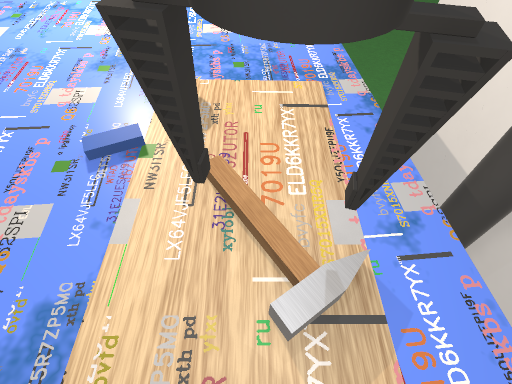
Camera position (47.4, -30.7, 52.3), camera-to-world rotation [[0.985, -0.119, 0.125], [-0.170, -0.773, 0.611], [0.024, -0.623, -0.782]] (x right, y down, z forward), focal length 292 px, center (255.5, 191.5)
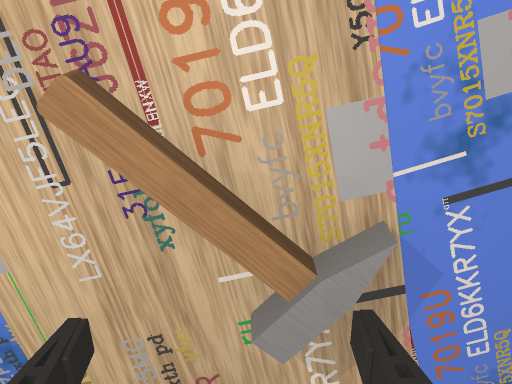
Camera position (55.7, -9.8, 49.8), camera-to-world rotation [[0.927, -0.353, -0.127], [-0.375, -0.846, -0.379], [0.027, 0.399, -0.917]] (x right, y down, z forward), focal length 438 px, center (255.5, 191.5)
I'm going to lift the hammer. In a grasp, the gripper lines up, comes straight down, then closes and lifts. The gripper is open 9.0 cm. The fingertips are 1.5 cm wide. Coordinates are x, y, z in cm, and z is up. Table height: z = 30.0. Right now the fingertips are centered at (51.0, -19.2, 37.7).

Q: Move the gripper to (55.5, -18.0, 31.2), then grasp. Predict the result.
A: A finger hits the hammer on the way in.
